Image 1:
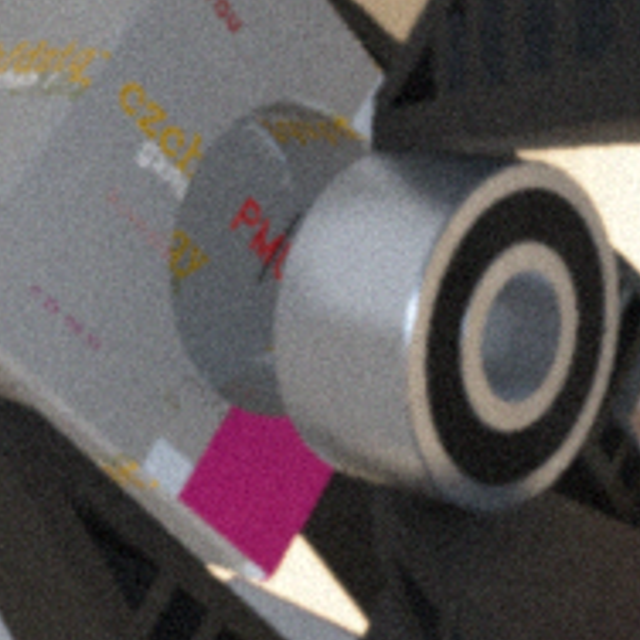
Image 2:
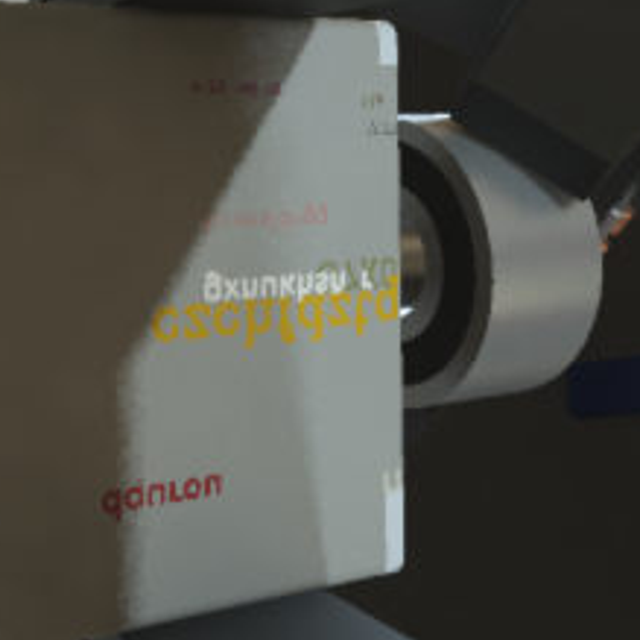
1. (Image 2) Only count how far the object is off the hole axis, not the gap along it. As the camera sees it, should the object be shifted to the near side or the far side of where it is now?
the far side
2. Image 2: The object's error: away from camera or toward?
Toward the camera.
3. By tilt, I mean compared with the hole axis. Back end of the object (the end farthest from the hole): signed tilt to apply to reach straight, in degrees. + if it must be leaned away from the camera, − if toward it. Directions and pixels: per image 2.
3°
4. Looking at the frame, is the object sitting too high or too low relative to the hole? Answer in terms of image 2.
Too high
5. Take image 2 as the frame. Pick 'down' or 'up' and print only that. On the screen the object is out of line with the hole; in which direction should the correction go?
down
